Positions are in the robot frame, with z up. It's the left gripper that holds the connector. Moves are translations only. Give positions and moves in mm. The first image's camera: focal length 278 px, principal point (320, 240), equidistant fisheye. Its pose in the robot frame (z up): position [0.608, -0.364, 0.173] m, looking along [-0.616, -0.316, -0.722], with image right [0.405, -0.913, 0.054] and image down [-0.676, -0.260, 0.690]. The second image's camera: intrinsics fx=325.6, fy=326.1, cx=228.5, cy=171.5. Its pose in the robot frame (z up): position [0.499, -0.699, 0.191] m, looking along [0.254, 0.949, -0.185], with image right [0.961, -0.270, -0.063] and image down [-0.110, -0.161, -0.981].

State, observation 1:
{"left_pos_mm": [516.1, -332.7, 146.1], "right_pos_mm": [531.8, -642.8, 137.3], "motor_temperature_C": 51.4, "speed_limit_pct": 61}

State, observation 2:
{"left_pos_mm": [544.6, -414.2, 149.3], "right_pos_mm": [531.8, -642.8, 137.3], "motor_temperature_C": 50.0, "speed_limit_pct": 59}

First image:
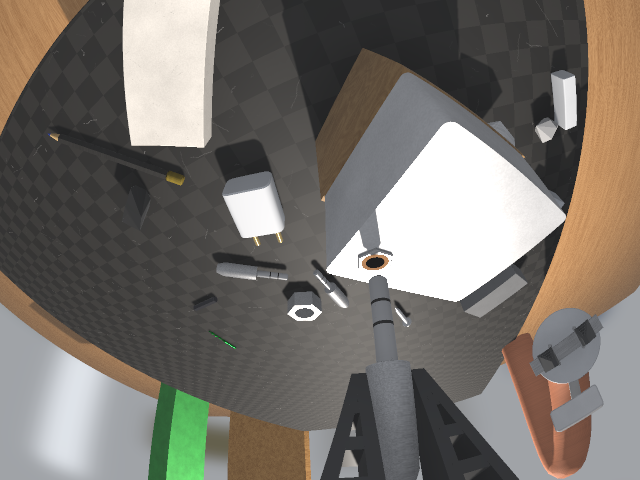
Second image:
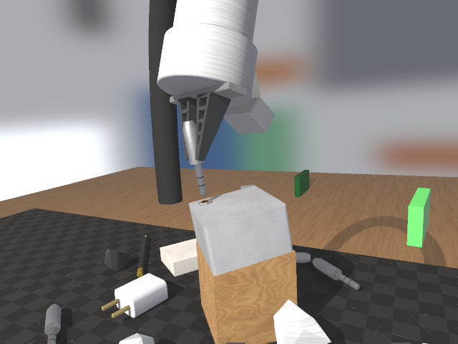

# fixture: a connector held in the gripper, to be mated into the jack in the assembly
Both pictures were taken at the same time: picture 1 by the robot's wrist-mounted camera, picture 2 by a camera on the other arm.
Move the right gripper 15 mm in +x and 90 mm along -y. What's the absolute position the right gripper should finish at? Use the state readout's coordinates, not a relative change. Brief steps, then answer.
Now at [531.8, -642.8, 137.3]
Move by [15.0, -90.0, 0.0]
x: 531.8 + 15.0 = 546.8
y: -642.8 - 90.0 = -732.8
z: 137.3 + 0.0 = 137.3
Answer: [546.8, -732.8, 137.3]
